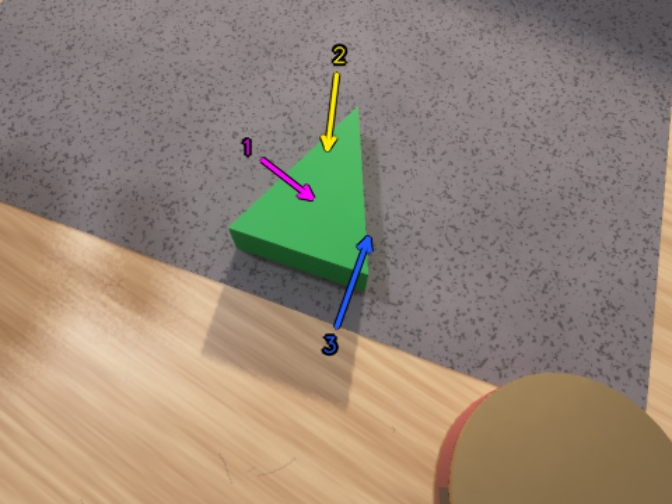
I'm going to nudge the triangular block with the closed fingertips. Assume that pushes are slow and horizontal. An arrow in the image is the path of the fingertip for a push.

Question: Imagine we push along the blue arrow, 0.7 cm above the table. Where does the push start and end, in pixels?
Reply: From (336, 326) to (368, 238)

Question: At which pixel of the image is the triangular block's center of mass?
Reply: (319, 208)

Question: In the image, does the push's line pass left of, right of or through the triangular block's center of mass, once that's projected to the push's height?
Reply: Right of it

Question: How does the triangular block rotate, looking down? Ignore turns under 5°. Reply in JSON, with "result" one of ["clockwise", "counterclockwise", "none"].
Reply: {"result": "counterclockwise"}
